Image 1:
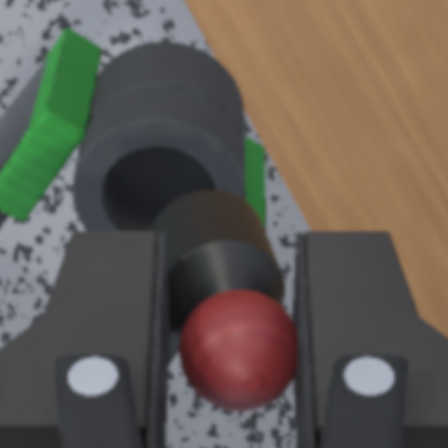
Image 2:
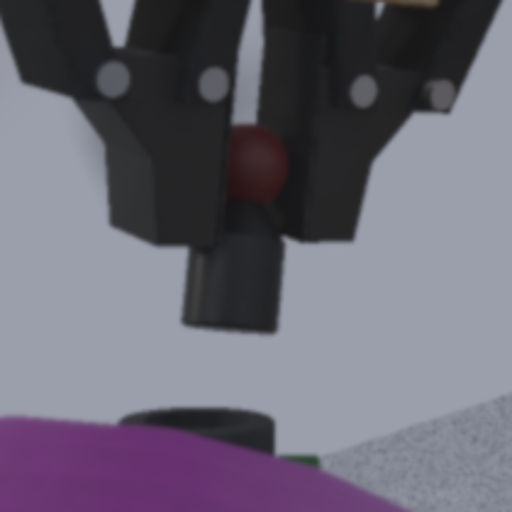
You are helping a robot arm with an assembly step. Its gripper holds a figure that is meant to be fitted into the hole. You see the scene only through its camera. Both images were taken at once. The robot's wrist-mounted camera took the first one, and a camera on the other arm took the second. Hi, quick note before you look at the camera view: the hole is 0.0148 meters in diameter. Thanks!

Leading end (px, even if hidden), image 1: (205, 241)
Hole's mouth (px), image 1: (158, 197)
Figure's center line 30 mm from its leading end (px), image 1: (249, 382)
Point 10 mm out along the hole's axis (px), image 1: (155, 240)
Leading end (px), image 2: (229, 330)
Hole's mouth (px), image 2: (196, 419)
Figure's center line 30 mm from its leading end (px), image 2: (248, 127)
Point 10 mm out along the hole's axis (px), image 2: (196, 348)
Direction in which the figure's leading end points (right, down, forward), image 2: [-0.09, 0.98, -0.18]
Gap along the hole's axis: 12 mm
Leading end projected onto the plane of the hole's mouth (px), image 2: (228, 413)
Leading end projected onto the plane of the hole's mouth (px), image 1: (207, 188)

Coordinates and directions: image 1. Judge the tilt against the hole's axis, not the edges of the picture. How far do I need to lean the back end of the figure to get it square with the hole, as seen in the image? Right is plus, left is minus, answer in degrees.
-9°

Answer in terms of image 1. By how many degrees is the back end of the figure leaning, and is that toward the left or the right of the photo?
9°, toward the right.

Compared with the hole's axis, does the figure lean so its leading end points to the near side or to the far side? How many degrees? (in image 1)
Far side, 6°

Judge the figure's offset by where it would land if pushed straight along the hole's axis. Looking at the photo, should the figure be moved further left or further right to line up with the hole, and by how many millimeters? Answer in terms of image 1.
Further left, 6 mm

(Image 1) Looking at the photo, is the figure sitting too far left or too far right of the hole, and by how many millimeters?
Too far right, 6 mm

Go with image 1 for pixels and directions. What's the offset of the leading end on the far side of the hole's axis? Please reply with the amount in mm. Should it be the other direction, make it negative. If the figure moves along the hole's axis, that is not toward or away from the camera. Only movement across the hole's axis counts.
-2

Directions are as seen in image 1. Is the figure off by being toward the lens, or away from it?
Toward the lens, 2 mm.

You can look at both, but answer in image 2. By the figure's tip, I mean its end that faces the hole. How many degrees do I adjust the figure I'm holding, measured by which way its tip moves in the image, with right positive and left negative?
5°
